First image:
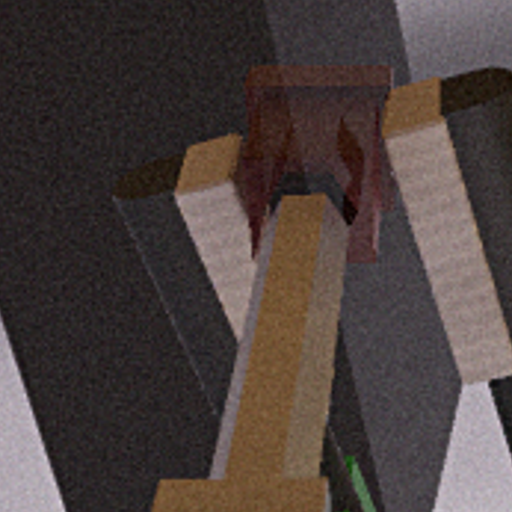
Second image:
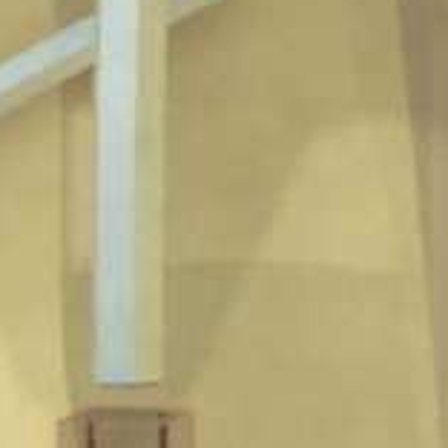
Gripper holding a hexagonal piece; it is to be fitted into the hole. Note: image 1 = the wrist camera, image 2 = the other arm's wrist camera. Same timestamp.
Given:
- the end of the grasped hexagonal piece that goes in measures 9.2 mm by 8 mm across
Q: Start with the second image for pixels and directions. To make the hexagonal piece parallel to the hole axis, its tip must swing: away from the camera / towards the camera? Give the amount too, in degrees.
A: 0 degrees
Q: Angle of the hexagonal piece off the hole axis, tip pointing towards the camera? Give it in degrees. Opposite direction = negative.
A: 0
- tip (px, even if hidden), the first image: (307, 228)
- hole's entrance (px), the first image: (310, 212)
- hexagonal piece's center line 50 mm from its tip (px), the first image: (263, 481)
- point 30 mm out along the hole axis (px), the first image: (287, 343)
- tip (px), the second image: (126, 383)
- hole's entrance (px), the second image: (127, 414)
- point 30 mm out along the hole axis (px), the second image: (127, 173)
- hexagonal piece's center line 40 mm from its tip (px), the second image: (129, 60)
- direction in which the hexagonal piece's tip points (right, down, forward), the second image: [-0.02, 0.98, 0.18]
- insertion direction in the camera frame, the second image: [-0.02, 0.98, 0.18]
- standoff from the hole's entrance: 4 mm
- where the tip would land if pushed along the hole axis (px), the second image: (127, 414)
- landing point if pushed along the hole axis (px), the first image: (310, 212)
